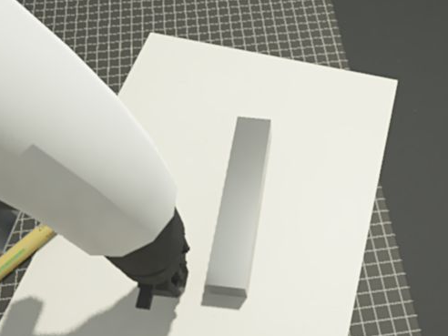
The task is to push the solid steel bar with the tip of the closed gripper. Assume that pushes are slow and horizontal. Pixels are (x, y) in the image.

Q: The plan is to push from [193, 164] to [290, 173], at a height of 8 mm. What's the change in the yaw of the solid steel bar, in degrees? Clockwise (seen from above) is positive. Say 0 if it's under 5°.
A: 42
